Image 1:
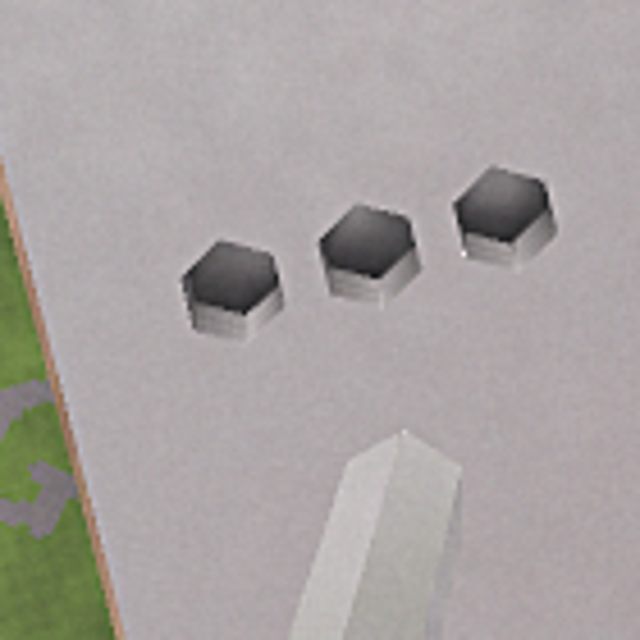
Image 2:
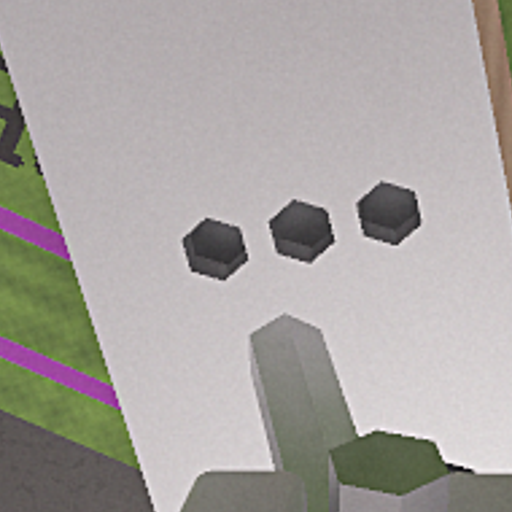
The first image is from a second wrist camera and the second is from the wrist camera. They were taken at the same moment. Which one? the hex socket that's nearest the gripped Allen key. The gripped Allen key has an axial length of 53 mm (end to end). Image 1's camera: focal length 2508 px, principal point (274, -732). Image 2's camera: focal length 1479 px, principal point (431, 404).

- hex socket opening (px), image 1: (369, 256)
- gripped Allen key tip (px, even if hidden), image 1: (406, 494)
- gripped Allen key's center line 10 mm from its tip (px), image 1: (386, 568)
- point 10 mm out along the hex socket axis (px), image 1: (377, 310)
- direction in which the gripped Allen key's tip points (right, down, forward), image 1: [0.17, 0.06, 0.98]
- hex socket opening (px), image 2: (301, 231)
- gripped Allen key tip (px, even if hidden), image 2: (284, 348)
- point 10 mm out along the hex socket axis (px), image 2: (298, 261)
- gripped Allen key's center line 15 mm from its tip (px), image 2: (307, 425)
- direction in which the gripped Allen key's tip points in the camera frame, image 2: [-0.22, -0.49, 0.85]
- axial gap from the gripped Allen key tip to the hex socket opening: 35 mm
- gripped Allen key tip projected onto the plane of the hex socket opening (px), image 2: (300, 225)
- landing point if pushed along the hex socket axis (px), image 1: (372, 266)
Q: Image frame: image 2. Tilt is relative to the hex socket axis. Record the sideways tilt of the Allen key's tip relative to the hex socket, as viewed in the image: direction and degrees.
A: Left, 11°
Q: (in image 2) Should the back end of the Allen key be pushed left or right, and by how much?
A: Left, 11°
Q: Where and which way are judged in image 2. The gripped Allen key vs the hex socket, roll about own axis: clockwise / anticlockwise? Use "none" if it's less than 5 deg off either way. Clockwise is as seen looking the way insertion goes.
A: clockwise
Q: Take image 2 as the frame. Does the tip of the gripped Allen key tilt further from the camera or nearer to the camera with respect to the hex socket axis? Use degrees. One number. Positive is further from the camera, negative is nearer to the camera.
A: -2
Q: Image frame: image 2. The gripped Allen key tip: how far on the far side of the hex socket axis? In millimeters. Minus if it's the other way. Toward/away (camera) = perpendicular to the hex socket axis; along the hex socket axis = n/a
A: -1
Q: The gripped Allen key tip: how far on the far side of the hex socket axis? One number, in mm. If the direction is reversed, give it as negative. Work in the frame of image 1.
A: 1
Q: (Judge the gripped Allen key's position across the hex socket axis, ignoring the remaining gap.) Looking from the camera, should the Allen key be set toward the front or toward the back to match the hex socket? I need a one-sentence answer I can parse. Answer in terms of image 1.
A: It should be set toward the front.
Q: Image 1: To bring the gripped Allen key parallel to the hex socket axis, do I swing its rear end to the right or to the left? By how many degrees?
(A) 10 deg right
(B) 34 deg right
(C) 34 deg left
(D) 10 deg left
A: A
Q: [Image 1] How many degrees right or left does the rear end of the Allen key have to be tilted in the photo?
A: 10° right.
